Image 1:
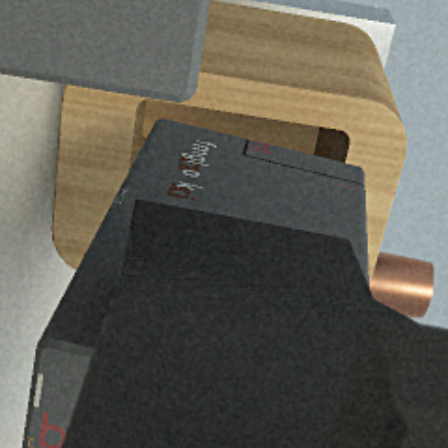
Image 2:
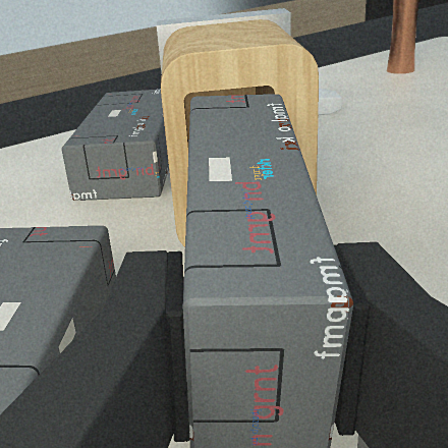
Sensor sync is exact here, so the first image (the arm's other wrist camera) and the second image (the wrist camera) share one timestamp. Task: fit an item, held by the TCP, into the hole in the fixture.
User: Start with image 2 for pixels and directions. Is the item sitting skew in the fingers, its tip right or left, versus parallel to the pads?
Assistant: right
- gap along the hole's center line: 8.5 mm
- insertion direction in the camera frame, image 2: [-0.02, -0.46, 0.89]
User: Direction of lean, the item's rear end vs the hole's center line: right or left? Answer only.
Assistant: left
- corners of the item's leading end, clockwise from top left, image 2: (193, 98), (279, 95), (272, 213), (196, 215)
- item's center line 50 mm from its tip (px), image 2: (250, 286)
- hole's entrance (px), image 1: (234, 180)
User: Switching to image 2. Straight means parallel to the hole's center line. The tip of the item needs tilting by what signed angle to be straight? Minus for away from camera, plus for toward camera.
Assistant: -5°
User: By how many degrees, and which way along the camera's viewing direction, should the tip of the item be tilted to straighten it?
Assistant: 5° away from the camera
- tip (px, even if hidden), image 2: (235, 159)
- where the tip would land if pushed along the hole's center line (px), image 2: (232, 147)
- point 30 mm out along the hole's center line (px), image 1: (232, 264)
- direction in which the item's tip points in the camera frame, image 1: [0.12, -0.51, 0.85]
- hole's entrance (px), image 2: (232, 155)
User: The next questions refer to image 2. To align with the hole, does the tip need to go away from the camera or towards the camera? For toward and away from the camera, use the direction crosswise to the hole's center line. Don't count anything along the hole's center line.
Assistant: away
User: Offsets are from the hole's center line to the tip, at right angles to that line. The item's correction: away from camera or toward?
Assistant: Away from the camera.
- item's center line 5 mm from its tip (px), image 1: (243, 215)
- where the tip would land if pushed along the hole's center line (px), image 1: (246, 182)
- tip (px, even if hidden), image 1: (246, 204)
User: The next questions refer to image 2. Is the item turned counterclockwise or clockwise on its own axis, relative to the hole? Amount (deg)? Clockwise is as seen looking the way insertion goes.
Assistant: clockwise, 3°
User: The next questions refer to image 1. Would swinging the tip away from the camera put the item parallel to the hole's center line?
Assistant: no
